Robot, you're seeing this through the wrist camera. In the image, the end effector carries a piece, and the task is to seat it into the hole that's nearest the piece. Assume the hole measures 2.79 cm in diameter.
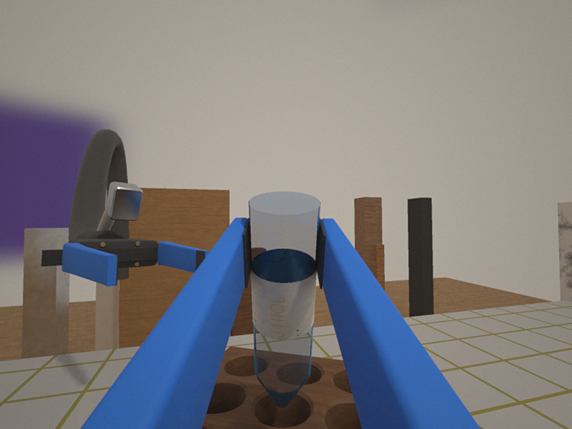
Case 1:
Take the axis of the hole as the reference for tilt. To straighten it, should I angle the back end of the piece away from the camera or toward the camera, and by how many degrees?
Away from the camera, 23 degrees
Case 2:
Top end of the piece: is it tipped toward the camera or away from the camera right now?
toward
